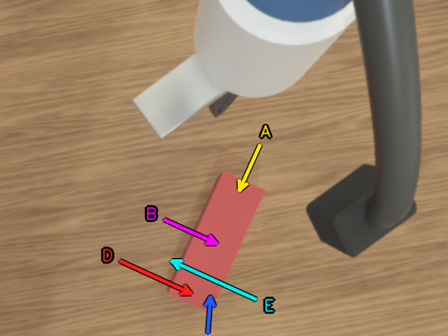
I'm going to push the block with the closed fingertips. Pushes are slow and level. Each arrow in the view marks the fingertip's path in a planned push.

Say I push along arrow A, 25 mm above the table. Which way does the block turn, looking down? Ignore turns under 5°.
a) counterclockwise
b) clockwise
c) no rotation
c

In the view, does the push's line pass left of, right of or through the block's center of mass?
Through it

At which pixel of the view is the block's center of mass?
(213, 241)

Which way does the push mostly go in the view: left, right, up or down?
down

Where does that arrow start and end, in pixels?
From (259, 145) to (239, 189)
